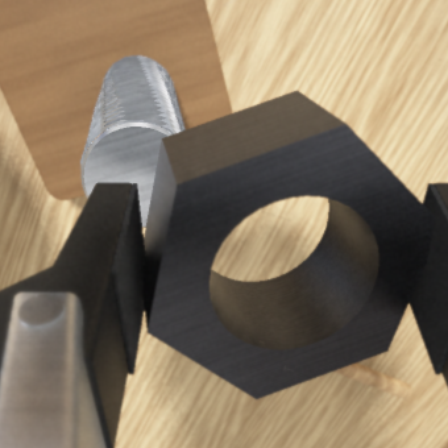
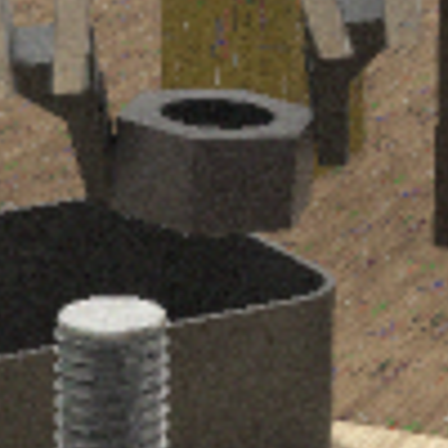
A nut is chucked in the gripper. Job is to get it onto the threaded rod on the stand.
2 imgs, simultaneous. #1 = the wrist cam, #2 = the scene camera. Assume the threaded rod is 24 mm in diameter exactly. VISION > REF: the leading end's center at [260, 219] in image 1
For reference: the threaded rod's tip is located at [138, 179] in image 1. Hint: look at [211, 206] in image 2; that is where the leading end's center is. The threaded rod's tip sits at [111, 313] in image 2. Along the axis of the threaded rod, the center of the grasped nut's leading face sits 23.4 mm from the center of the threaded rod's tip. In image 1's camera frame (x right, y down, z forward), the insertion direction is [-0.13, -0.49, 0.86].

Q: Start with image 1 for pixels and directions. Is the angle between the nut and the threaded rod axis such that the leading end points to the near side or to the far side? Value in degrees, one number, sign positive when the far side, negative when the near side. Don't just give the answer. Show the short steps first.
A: If it were straight, the nut would be seen about 28° from end-on
It's seen about 28° from end-on
Its rear end leans 28 - 28 = 0°
Final answer: 0

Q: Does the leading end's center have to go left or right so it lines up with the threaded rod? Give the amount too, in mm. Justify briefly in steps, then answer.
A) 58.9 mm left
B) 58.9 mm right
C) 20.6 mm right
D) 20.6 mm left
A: Leading end at [260, 219], threaded rod at [138, 179]
Gap along the axis ≈ 23.4 mm
Pushed straight on, it lands at [238, 172]
Its miss has a component of 99.4 px right
Scale that way ≈ 4.83 px/mm
Offset = 99.4 / 4.83 = 20.6 mm
Final answer: D

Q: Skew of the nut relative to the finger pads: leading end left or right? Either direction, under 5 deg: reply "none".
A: Left

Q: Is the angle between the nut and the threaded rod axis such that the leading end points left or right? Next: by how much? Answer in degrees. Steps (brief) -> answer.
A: Leading end at [260, 219]
20 mm back along its center line: [295, 277]
If it were straight, that would be at [287, 279]
The difference has a component of 7.9 px right
At about 7.06 px/mm, that's 7.9 / 7.06 = 1.1 mm
Its rear end leans asin(1.1 / 20) = 3° that way, so its leading end points left
Final answer: Left, 3 deg

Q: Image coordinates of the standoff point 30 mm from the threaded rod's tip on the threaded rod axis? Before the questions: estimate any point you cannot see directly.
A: [138, 247]

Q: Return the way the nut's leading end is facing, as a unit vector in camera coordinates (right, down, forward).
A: [-0.19, -0.48, 0.86]

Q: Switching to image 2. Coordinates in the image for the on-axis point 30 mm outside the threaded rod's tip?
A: [112, 177]

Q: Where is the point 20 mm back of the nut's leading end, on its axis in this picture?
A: [217, 115]

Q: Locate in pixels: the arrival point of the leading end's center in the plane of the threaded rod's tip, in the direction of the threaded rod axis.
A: [210, 312]
